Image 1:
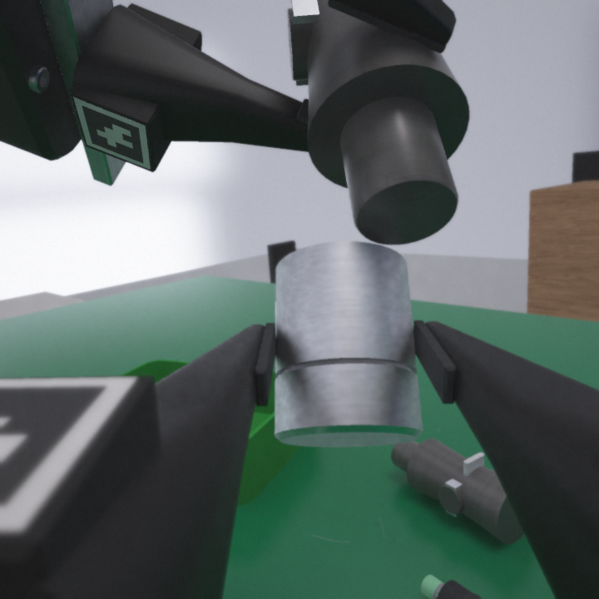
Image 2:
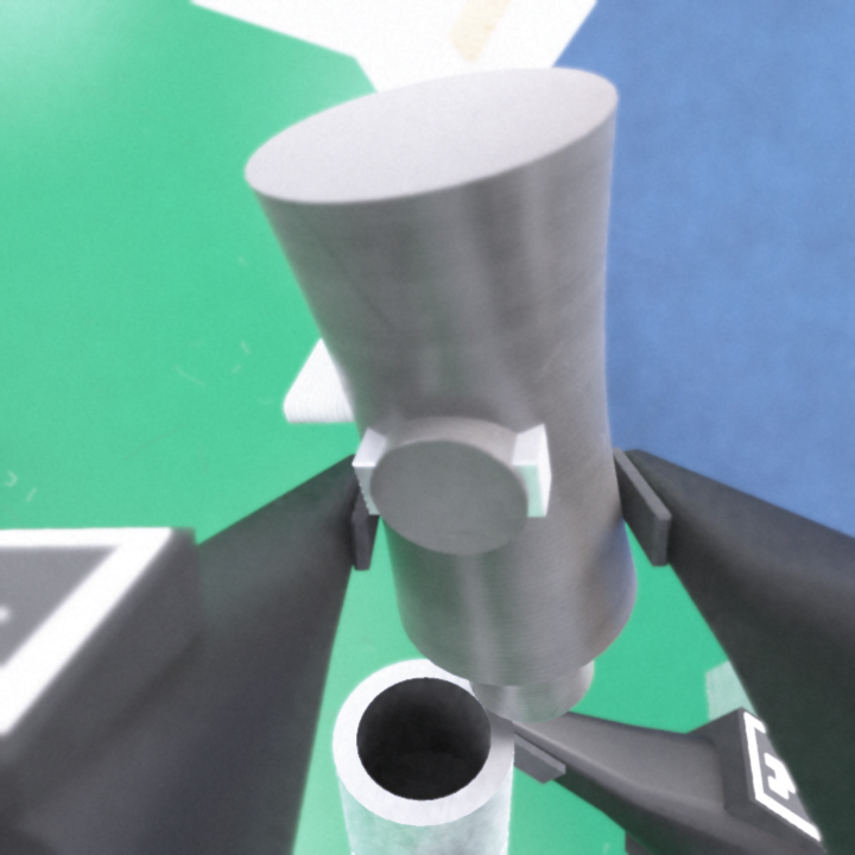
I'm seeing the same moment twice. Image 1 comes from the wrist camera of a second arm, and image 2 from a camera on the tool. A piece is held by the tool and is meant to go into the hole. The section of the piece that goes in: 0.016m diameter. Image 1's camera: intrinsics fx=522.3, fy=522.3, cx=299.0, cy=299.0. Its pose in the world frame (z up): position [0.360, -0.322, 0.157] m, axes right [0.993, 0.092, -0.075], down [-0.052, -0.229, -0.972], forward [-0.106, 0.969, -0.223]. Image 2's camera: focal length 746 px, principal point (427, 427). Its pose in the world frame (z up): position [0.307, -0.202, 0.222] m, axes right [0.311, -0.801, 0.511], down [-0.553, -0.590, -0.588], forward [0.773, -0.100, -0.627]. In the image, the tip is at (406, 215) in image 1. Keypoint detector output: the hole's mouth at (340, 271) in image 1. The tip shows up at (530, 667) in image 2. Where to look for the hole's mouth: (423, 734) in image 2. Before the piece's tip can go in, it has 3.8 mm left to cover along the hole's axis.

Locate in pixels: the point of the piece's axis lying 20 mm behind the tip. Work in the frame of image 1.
(384, 124)
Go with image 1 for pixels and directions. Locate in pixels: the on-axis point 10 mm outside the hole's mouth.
(338, 220)
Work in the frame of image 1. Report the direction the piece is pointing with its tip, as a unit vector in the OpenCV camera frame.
[0.08, 0.86, -0.50]
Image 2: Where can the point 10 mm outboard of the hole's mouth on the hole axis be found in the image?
(421, 684)
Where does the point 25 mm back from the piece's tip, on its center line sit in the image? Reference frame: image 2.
(503, 531)
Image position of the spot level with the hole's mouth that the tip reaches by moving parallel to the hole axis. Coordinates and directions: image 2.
(528, 686)
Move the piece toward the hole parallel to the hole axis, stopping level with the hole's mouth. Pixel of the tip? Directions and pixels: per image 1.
(408, 237)
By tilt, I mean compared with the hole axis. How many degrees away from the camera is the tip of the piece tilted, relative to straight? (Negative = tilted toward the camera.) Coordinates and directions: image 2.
3°
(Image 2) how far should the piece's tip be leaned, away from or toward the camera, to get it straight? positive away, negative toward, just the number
-3°
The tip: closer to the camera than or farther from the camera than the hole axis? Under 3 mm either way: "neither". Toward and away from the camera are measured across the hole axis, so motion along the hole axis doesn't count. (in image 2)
farther
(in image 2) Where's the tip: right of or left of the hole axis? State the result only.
right
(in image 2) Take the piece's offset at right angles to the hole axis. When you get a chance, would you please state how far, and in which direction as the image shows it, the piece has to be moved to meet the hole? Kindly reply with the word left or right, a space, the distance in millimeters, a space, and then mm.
left 13.1 mm
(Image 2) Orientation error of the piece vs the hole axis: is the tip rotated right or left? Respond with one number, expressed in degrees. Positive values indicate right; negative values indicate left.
+10
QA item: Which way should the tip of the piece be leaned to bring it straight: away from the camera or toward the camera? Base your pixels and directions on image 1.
The tip should be leaned 8° away from the camera.
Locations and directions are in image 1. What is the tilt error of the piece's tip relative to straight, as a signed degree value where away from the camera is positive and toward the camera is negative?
-8°
